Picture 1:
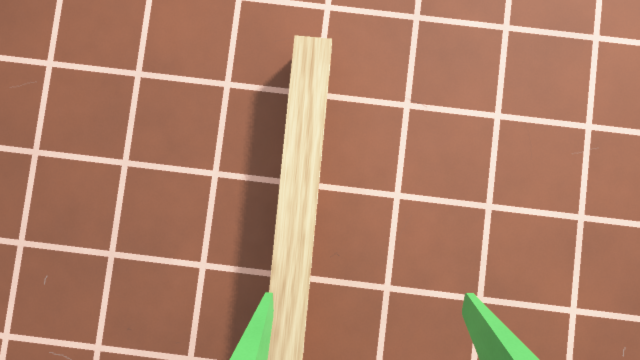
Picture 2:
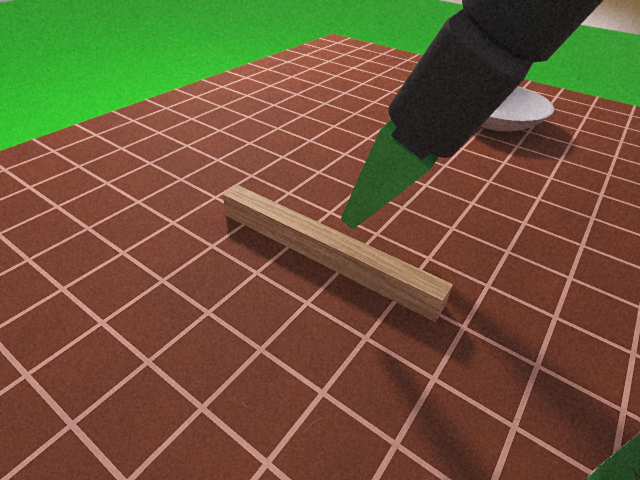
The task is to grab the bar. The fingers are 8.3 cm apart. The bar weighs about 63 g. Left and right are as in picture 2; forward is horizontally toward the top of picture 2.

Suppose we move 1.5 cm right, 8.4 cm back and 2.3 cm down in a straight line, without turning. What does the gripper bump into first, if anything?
Nothing
